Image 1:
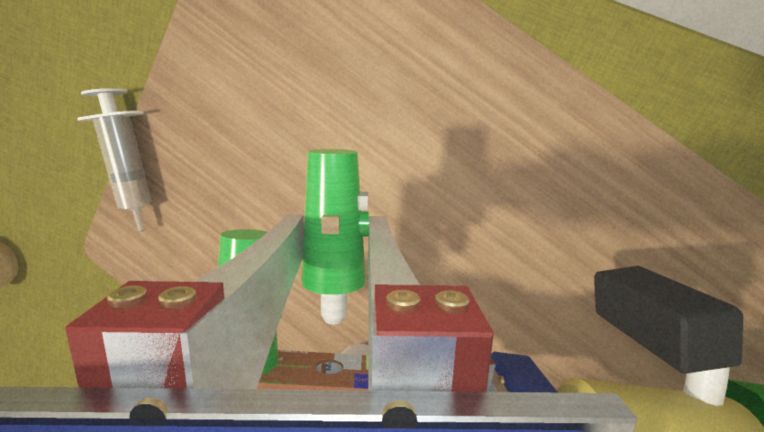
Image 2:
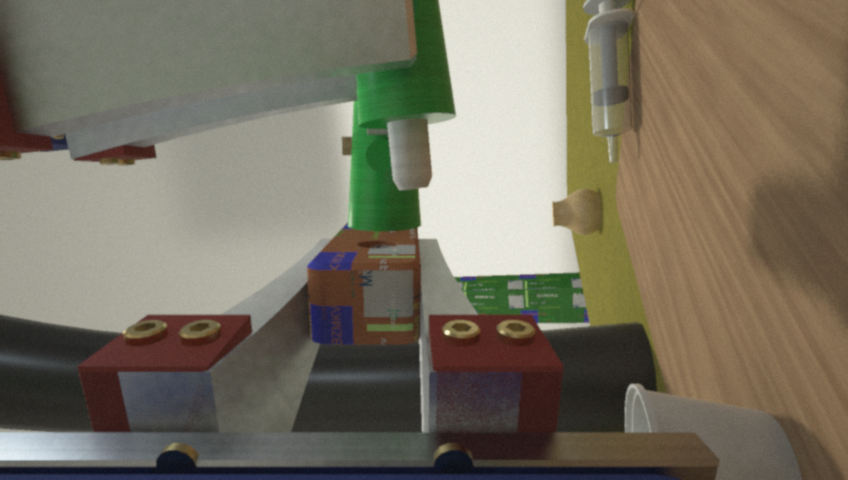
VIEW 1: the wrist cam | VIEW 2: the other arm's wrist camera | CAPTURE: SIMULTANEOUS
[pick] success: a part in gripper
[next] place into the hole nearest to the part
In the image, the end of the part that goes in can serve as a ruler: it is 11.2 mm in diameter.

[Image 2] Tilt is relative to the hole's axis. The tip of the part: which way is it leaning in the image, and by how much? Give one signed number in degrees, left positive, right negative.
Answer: -5.4°
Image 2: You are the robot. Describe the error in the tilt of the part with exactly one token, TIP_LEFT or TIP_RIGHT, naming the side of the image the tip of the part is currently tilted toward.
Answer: TIP_RIGHT
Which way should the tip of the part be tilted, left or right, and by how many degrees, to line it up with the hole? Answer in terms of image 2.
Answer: Left, 5.4 degrees
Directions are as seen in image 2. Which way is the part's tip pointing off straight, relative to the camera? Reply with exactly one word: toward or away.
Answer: toward
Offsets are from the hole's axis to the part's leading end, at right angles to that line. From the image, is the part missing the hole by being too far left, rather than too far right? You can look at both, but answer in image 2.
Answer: No
